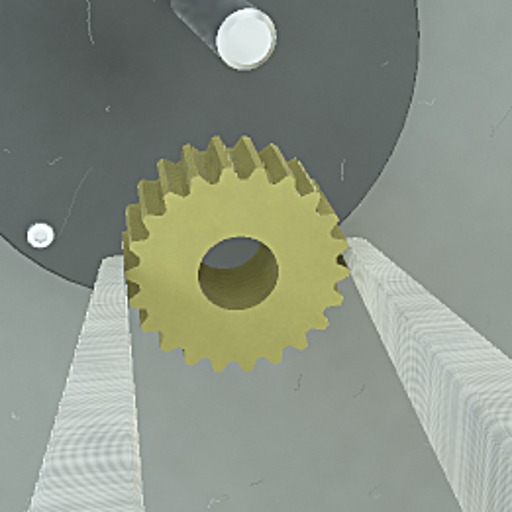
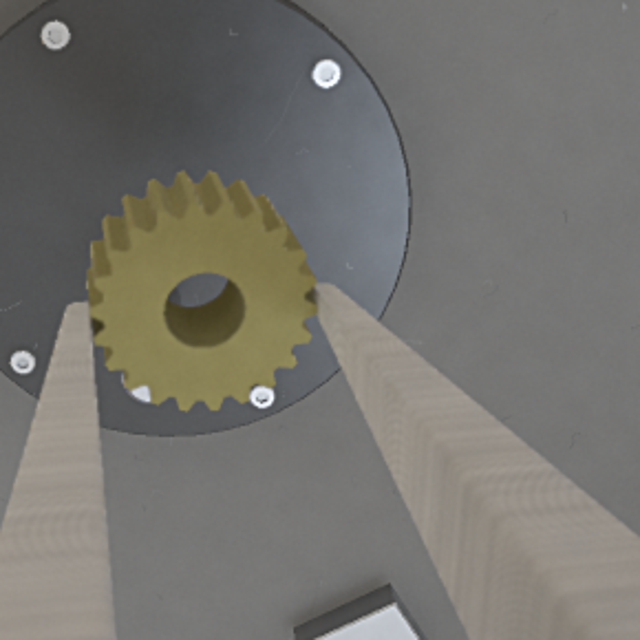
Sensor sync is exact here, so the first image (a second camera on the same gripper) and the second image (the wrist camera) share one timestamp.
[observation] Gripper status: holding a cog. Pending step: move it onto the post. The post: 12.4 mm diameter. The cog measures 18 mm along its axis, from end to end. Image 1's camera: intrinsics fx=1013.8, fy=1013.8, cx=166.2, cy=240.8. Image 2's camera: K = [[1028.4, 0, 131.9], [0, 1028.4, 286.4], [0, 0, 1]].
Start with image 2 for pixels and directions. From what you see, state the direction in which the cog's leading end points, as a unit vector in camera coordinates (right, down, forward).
[-0.07, -0.39, 0.92]
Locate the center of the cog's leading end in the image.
x=191, y=272
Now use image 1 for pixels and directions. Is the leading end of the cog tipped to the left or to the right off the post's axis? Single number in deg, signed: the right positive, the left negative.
7
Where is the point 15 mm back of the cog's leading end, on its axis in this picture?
x=235, y=266
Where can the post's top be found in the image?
x=248, y=41
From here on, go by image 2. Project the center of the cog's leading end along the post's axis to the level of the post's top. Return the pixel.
x=192, y=240
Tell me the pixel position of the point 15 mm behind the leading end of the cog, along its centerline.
x=202, y=303
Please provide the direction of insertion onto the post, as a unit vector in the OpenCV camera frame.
[0.06, -0.37, 0.93]
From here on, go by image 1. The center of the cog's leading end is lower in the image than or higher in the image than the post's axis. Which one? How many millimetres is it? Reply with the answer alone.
Lower, 33.6 mm
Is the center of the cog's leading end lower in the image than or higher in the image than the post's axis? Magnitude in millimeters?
Lower, 33.6 mm
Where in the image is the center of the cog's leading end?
x=225, y=234
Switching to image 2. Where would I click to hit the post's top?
x=149, y=382
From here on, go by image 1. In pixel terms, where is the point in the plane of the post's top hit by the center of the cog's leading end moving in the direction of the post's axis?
x=203, y=199
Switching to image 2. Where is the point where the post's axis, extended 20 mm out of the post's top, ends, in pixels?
x=145, y=427
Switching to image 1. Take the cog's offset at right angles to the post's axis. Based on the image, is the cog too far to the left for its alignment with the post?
Yes
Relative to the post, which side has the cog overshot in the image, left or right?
Left
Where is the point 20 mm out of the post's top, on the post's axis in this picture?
x=278, y=65
